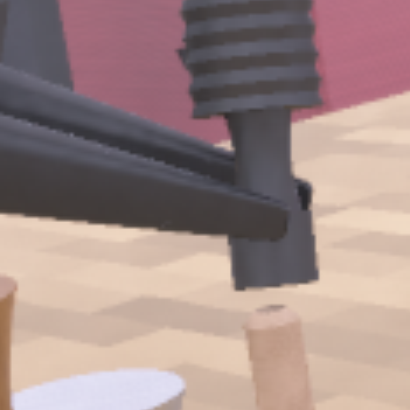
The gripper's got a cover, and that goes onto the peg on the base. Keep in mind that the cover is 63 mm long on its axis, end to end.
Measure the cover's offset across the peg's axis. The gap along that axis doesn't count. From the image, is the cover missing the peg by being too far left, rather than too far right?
No

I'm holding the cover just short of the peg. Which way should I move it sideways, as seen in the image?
Left.

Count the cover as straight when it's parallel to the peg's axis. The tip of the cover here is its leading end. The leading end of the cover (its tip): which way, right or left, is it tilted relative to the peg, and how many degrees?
Left, 3°

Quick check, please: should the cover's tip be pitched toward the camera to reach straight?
No

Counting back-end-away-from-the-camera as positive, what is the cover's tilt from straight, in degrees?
11 degrees

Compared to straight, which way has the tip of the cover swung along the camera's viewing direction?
Toward the camera
